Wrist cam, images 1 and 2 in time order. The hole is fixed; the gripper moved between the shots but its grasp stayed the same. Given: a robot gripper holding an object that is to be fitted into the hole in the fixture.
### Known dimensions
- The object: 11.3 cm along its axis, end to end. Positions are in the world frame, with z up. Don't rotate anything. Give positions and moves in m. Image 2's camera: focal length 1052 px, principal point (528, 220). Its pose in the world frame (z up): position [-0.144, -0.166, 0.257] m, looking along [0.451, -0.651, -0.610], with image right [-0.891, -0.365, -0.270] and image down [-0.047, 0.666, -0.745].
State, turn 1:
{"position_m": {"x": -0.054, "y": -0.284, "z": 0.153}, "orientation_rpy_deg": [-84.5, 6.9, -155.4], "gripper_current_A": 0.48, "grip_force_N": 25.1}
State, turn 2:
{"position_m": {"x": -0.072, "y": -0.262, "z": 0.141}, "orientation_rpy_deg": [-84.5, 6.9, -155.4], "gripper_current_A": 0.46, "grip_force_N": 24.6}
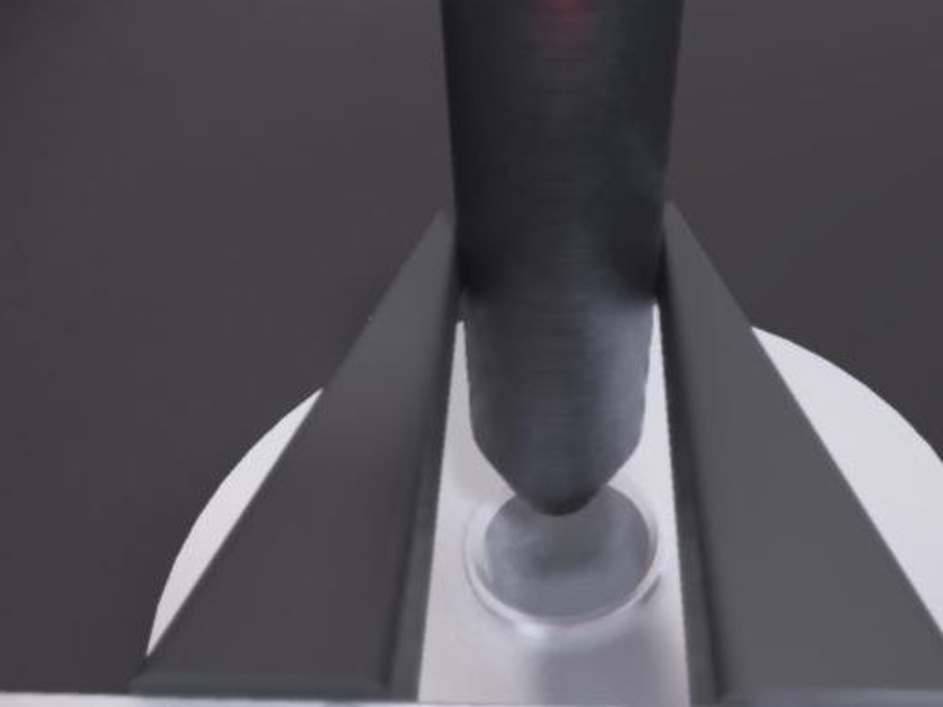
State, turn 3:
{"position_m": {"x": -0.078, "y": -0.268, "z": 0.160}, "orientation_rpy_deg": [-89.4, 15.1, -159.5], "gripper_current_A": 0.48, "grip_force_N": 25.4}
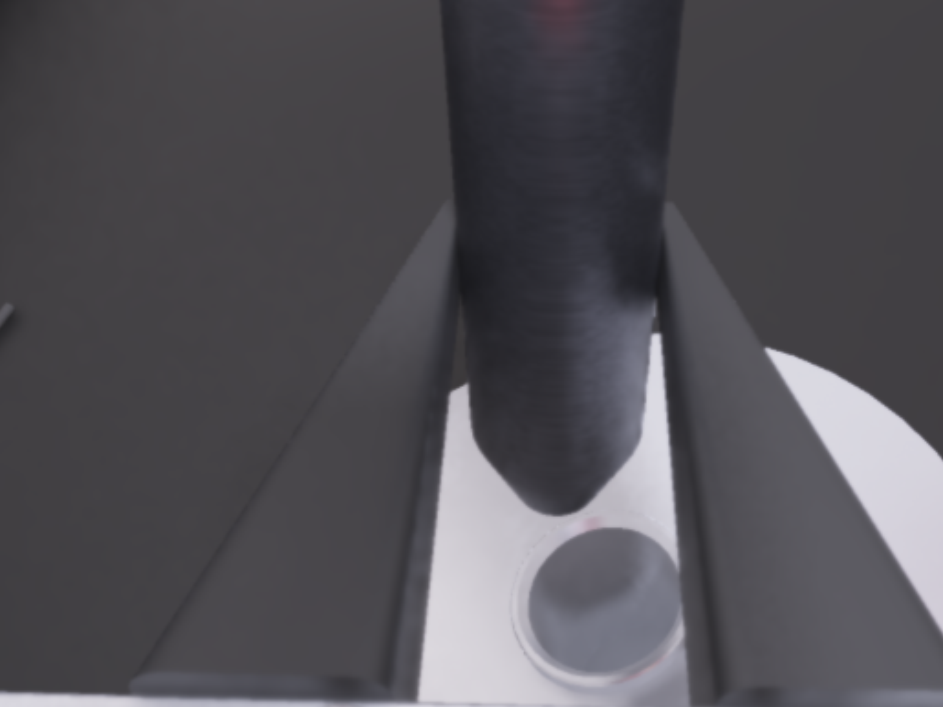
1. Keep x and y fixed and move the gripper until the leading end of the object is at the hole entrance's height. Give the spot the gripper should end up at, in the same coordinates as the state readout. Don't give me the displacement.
{"x": -0.078, "y": -0.268, "z": 0.125}
